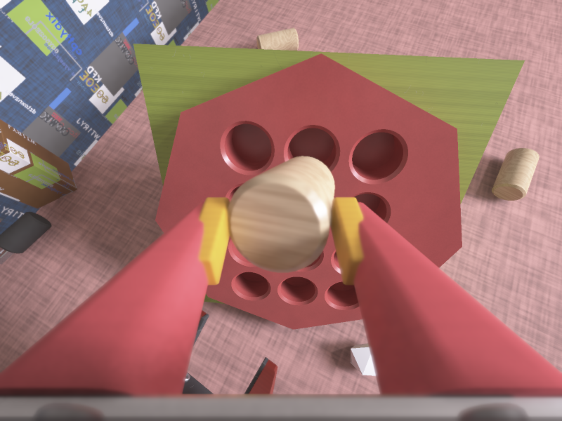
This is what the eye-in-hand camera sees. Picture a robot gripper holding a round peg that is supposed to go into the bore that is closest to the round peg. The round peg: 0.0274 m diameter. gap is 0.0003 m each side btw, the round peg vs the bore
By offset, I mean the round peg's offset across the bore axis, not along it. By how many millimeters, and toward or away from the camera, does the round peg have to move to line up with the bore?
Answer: 3.2 mm toward the camera.
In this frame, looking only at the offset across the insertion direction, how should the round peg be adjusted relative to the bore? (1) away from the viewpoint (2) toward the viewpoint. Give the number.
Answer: 2
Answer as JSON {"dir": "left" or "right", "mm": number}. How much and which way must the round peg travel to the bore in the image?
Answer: {"dir": "right", "mm": 3.8}
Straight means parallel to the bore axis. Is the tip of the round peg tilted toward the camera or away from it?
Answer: away
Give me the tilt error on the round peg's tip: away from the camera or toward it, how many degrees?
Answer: Away from the camera, 13°
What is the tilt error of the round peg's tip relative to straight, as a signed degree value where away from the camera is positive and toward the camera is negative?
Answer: +13°
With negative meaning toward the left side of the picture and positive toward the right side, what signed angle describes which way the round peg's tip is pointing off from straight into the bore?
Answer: +7°
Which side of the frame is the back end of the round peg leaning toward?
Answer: Left
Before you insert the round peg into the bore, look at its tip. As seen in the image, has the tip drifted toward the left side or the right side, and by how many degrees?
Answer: The right side, 7 degrees
